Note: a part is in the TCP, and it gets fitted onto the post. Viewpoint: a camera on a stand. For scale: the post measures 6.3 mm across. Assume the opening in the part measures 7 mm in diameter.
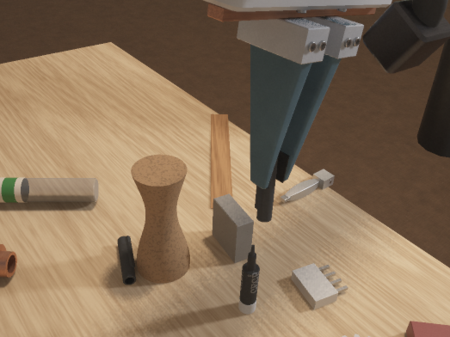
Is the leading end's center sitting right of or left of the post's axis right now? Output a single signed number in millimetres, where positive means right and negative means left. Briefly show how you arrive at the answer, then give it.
Leading end at (264, 218), post at (253, 245)
Gap along the axis ≈ 18.7 mm
Pushed straight on, it lands at (261, 239)
Its miss has a component of 7.8 px right
Scale that way ≈ 1.5 px/mm
Offset = 7.8 / 1.5 = 5.2 mm
So: 5.2
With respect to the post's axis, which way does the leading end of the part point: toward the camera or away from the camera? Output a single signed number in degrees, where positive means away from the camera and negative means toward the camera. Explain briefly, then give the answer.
If it were straight, the part would be seen about 50° from end-on
It's seen about 56° from end-on
Its back end leans 56 - 50 = 6° away from the camera, so its leading end points toward the camera
So: -6
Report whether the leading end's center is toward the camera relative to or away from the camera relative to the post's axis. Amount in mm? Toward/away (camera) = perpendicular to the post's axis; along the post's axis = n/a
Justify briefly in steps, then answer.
Leading end at (264, 218), post at (253, 245)
Gap along the axis ≈ 18.7 mm
Pushed straight on, it lands at (261, 239)
Its miss has a component of 6.8 px away from the camera
Scale that way ≈ 1.04 px/mm
Offset = 6.8 / 1.04 = 6.5 mm
So: 6.5 mm away
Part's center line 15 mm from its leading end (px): (265, 198)
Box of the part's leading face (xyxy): [256, 214, 271, 222]
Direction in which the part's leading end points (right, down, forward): [-0.06, 0.88, 0.47]
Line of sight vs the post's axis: 46°
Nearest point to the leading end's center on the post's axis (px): (255, 224)
